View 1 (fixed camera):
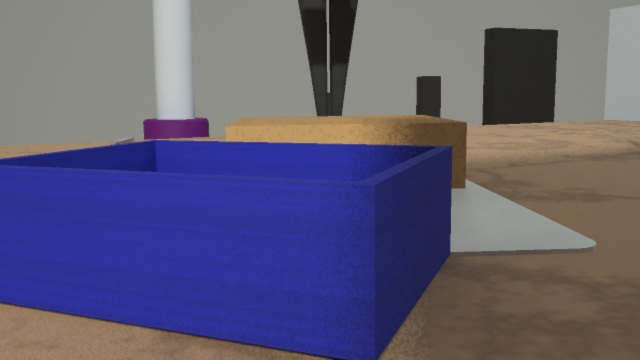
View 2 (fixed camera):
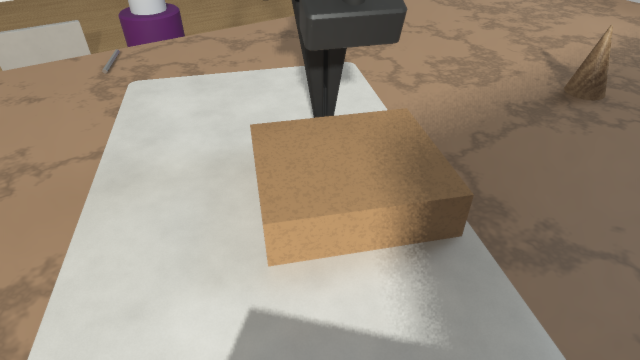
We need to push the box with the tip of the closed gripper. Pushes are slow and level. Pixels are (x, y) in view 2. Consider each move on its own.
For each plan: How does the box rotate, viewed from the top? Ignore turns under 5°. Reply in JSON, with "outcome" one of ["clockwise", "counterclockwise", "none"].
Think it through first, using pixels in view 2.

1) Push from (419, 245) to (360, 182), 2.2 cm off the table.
Center of mass: (347, 175)
Looking along the push, its line passes 0.1 cm right of the center of mass.
That leaves almost no lever to turn it.
Answer: {"outcome": "none"}

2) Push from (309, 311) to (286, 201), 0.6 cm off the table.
Center of mass: (347, 175)
Looking along the push, its line passes 4.6 cm left of the center of mass.
Pushing on the left turns it clockwise.
Answer: {"outcome": "clockwise"}

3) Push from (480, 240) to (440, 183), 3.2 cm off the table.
Center of mass: (347, 175)
Looking along the push, its line passes 5.3 cm right of the center of mass.
Pushing on the right turns it counterclockwise.
Answer: {"outcome": "counterclockwise"}

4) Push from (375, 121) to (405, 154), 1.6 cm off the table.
Center of mass: (347, 175)
Looking along the push, its line passes 5.5 cm left of the center of mass.
Pushing on the left turns it clockwise.
Answer: {"outcome": "clockwise"}

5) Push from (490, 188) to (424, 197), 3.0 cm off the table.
Center of mass: (347, 175)
Looking along the push, its line passes 4.7 cm left of the center of mass.
Pushing on the left turns it clockwise.
Answer: {"outcome": "clockwise"}
